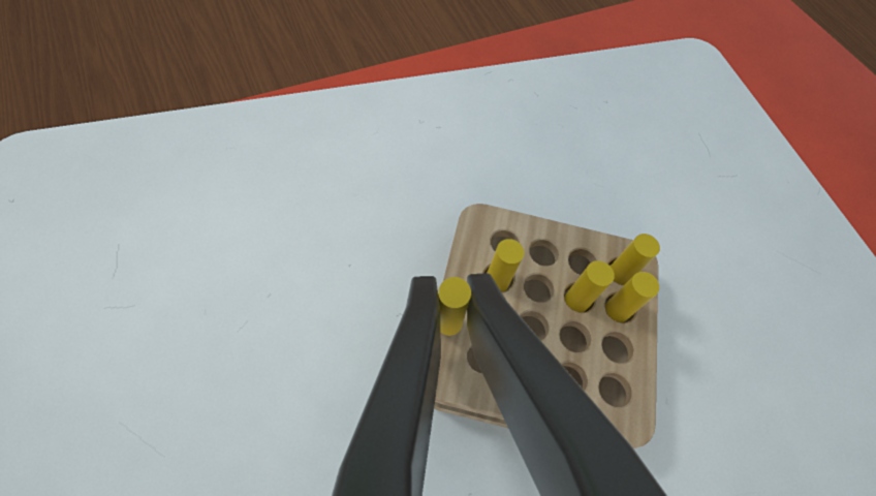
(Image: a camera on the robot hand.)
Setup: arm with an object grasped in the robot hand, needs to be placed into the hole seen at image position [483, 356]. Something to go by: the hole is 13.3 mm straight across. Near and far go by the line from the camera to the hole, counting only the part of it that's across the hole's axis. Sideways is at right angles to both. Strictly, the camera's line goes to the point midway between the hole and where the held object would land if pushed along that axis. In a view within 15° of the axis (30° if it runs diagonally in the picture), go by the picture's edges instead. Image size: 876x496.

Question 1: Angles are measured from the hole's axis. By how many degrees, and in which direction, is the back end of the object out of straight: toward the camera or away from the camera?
5.8°, toward the camera
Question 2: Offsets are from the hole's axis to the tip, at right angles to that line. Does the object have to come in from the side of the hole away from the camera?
Yes
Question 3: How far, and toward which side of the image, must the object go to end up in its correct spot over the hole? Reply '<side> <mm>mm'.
right 18mm
